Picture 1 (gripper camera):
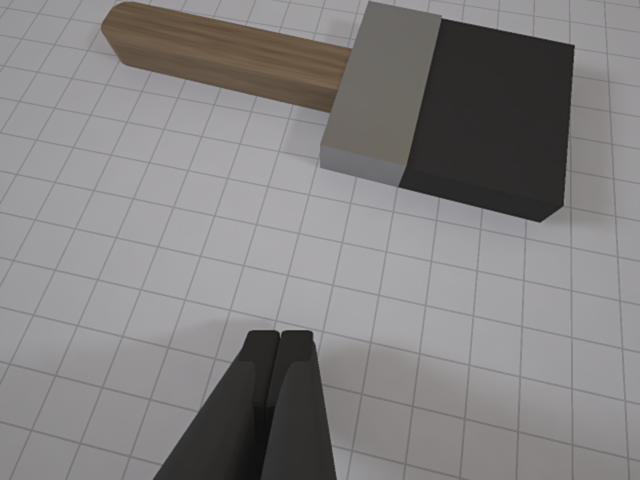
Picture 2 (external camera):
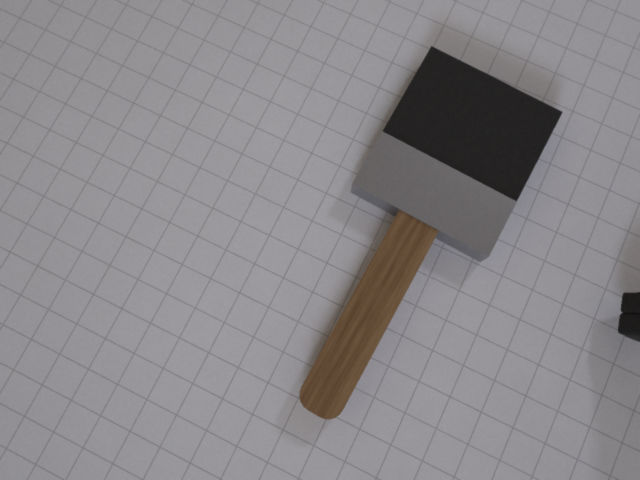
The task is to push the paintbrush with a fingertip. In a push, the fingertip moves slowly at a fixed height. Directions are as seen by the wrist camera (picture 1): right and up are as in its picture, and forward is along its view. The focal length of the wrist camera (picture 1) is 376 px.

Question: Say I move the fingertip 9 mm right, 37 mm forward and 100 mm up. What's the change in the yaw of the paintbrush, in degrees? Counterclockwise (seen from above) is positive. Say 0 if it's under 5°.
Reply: -36

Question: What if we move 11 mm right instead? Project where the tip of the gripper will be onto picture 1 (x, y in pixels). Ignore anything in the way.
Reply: [325, 366]
